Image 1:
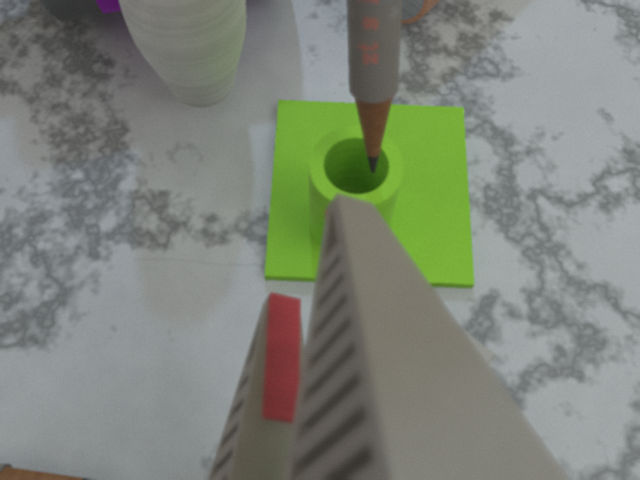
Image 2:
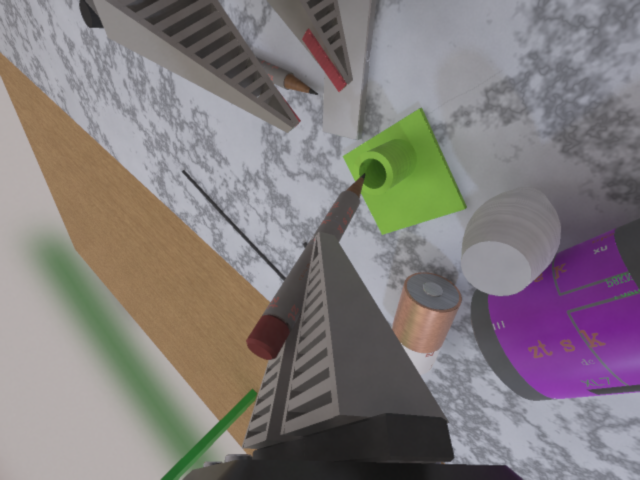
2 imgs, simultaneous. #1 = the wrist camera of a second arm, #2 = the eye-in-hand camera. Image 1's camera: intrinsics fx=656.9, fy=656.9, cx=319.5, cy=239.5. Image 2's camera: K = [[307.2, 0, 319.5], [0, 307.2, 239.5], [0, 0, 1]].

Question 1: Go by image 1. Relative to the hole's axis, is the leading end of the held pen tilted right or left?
right
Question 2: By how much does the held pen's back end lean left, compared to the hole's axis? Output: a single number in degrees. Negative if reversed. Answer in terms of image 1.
6
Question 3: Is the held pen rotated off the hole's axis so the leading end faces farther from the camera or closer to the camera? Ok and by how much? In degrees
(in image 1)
closer, 17°
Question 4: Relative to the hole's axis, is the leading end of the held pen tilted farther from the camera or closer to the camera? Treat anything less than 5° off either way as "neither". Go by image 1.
closer
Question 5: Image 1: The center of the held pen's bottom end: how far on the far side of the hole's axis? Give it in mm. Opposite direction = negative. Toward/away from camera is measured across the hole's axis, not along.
-1.2
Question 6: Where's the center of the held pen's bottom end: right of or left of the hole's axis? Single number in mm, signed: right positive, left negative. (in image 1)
4.1
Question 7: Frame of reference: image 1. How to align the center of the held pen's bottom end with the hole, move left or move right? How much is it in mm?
left, 4.1 mm
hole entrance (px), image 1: (356, 165)
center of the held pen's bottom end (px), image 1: (373, 171)
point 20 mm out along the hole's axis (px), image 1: (362, 115)
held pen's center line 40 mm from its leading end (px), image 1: (374, 14)
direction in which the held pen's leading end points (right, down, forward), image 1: [0.05, 0.67, 0.74]
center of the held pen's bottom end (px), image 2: (364, 174)
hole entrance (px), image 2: (372, 173)
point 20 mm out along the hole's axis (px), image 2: (350, 186)
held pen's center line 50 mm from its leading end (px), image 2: (327, 237)
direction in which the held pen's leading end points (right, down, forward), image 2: [0.39, -0.65, 0.65]
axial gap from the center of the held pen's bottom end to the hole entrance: 0.3 mm
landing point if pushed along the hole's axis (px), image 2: (364, 173)
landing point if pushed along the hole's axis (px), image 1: (372, 172)
